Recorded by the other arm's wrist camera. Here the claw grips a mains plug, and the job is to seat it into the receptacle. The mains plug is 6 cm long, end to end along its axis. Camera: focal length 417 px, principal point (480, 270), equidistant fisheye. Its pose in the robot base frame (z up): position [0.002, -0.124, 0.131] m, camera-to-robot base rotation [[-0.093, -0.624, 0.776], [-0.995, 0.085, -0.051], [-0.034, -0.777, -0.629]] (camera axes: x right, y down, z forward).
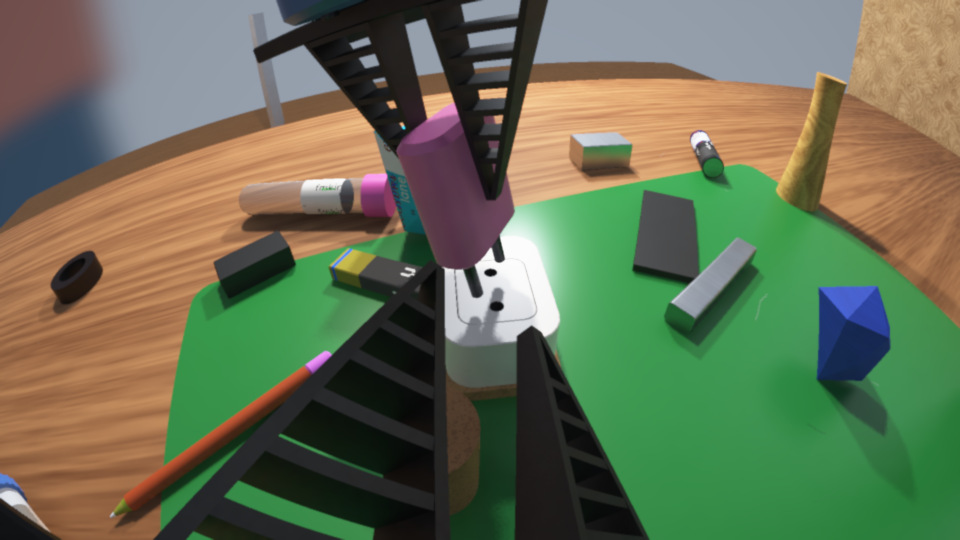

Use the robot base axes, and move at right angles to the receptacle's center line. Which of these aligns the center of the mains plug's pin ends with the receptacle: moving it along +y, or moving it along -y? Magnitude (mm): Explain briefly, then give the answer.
Move right ≈ 1.4 mm, along [-0.10, -0.99, 0.00]
Move farther from the camera ≈ 0.1 mm, along [0.99, -0.10, 0.00]
y: 1.4 × -0.99 + 0.1 × -0.1 = -1.4 mm
Answer: -y, 1.4 mm
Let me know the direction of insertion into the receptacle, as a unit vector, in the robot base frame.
[0.00, 0.00, -1.00]
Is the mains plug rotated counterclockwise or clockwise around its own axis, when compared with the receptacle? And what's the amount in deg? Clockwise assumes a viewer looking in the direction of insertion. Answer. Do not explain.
Clockwise, 32°
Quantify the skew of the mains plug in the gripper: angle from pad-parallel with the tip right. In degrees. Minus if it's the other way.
0
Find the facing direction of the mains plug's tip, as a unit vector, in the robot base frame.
[-0.01, -0.19, -0.98]
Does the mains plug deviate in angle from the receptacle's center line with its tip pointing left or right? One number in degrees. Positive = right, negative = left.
11
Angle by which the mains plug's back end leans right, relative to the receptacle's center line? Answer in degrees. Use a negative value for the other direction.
-11
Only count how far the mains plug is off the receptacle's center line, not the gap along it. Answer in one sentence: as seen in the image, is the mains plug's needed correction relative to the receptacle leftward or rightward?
Its needed correction is rightward.
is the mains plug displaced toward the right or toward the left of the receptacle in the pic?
toward the left
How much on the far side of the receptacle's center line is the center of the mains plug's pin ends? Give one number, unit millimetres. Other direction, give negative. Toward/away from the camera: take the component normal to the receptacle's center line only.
-0.1
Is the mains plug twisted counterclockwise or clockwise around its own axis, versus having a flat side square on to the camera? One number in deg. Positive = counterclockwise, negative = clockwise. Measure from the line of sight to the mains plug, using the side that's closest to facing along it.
-36
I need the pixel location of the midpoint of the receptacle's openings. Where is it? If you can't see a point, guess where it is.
(493, 288)
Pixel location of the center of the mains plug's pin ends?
(489, 277)
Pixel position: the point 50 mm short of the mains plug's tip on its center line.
(453, 150)
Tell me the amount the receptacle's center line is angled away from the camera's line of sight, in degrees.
48°
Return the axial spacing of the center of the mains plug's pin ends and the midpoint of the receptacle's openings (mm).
5.7 mm
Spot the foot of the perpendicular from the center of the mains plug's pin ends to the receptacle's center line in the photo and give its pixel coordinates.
(493, 276)
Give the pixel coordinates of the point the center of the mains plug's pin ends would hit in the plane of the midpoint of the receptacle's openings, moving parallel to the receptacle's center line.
(489, 288)
